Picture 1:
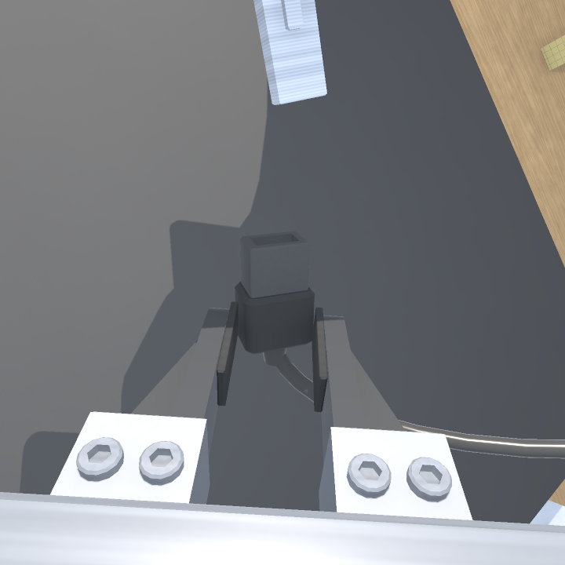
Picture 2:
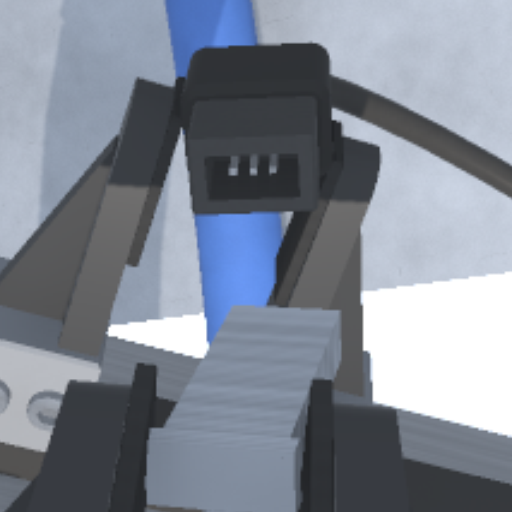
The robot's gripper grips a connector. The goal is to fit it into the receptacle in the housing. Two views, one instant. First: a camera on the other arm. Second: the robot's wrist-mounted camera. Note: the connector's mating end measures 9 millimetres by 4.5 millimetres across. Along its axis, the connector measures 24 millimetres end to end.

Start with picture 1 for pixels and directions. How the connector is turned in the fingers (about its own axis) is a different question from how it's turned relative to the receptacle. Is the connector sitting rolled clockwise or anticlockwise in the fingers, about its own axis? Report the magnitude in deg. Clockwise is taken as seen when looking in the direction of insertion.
7° anticlockwise
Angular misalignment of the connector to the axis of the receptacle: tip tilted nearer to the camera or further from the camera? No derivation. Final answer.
nearer
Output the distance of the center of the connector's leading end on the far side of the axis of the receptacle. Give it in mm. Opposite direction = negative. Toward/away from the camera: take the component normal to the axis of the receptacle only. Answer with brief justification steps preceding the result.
Picture 1: tip at (299, 100), receptacle at (274, 239)
Picture 2: tip at (287, 330), receptacle at (252, 177)
Let g be the gap along the axis, d the offset away from picture 1's camera, and s the offset to the right in picture 1
s ≈ 4.4 mm
In picture 1 it looks 24.9 mm out along the axis: 0.94 g + 0.34 d - 0.01 s = 24.9
In picture 2 it looks 12.3 mm out along the axis: 0.42 g - 0.89 d + 0.17 s = 12.3
Solving: g = 26.7 mm, d = -0.4 mm
Final answer: -0.4
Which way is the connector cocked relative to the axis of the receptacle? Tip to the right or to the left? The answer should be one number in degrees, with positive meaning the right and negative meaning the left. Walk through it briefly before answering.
Tip at (299, 100)
10 mm back along its center line: (289, 38)
If it were straight, that would be at (301, 36)
The difference has a component of 11.3 px to the left
At about 5.85 px/mm, that's 11.3 / 5.85 = 1.9 mm
Its tail end leans asin(1.9 / 10) = 11° that way, so its tip points to the right
Final answer: +11
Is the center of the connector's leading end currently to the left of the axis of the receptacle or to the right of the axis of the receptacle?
right
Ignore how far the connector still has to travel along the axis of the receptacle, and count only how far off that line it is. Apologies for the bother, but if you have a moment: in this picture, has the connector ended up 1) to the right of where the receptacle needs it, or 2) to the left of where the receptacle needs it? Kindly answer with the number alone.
1
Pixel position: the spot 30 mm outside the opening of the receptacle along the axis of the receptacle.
(275, 79)
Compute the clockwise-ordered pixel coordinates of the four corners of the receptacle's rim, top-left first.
(249, 237), (291, 233), (299, 240), (256, 245)
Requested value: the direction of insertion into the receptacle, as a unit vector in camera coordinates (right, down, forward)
[-0.01, 0.90, 0.43]
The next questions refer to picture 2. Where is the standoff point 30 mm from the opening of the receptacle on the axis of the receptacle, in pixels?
(236, 332)
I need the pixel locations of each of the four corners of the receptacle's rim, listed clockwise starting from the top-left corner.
(204, 157), (298, 153), (300, 197), (207, 200)
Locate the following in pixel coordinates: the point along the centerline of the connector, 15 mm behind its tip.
(248, 416)
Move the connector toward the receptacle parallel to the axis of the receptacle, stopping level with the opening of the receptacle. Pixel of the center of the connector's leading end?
(293, 193)
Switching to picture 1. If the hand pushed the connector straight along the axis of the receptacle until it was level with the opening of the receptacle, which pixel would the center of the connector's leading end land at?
(296, 240)
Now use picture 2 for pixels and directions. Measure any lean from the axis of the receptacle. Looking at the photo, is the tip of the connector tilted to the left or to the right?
To the right.
